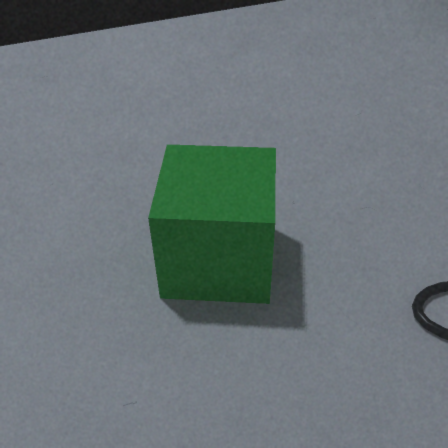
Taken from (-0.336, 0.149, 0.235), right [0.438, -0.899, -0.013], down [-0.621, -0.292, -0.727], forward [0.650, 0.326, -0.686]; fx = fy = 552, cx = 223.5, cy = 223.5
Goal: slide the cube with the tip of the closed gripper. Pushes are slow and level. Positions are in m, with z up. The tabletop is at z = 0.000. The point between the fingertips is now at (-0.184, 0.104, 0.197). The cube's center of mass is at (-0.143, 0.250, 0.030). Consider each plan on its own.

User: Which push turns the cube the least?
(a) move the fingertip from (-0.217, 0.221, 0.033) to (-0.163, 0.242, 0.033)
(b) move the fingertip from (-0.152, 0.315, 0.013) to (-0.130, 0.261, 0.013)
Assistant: (a)

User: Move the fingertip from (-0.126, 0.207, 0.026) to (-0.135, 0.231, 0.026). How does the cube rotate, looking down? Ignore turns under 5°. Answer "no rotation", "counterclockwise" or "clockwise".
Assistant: no rotation

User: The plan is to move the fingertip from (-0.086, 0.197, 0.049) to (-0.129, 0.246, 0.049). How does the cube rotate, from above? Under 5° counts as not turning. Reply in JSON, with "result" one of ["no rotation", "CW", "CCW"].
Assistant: {"result": "CCW"}

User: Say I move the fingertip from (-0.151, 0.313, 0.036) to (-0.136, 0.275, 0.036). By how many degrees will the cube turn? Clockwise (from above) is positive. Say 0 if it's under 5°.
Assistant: 16

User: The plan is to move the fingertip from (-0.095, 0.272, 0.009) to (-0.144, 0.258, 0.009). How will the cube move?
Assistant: It slides, and turns counterclockwise by about 25° (seen from above).

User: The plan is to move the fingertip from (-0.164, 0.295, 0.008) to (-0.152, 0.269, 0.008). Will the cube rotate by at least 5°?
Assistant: No

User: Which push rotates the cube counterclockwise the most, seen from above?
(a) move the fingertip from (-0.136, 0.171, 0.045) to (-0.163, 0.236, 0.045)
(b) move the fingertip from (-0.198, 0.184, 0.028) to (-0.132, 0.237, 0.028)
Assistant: (b)
